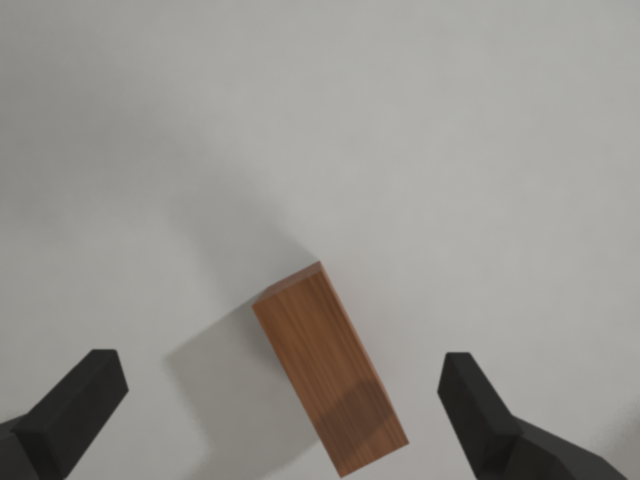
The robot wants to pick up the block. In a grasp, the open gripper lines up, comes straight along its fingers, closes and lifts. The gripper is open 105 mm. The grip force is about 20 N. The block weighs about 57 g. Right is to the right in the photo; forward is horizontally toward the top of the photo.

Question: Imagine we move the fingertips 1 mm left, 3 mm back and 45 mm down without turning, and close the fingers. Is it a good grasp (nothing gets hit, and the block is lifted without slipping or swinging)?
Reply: Yes

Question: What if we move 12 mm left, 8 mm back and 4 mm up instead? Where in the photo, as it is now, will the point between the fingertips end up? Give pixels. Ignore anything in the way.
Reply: [243, 403]

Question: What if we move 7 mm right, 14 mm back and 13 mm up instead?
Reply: [304, 440]

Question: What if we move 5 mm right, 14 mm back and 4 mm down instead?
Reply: [299, 406]

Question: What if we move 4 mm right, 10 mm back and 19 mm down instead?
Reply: [298, 372]

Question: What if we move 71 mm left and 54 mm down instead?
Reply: [156, 322]

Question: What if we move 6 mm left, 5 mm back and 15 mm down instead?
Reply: [272, 366]

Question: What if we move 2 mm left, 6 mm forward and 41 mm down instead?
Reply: [288, 317]

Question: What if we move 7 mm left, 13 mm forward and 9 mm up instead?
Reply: [255, 343]
